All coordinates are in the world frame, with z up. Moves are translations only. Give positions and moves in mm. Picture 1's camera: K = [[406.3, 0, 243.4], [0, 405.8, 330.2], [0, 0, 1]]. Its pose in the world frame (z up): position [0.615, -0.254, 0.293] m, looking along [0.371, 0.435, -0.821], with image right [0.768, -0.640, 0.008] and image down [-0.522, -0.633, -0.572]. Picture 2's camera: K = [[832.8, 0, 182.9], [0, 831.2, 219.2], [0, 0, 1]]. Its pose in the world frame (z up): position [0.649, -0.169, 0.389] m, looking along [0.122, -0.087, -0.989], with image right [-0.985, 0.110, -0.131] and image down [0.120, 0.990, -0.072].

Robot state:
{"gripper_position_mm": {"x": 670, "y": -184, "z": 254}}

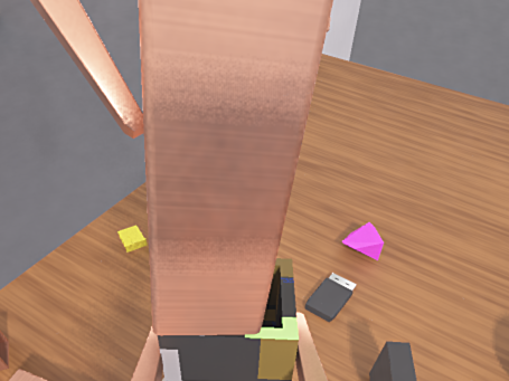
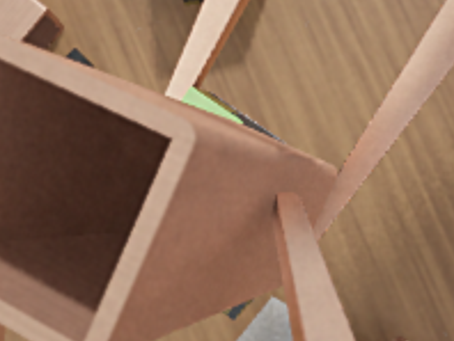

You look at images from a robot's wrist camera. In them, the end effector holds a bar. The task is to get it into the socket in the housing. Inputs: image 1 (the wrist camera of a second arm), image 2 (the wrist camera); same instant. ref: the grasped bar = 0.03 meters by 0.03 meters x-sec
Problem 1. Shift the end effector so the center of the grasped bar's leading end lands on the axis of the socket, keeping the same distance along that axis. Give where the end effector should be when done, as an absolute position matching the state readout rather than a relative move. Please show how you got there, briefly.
Now at {"x": 670, "y": -184, "z": 254}
Move by {"x": 10, "y": -1, "z": -1}
x: 670 + 10 = 680
y: -184 - 1 = -185
z: 254 - 1 = 253
So: {"x": 680, "y": -185, "z": 253}
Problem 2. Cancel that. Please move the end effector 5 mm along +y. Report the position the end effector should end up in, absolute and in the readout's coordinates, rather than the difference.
{"x": 670, "y": -179, "z": 254}
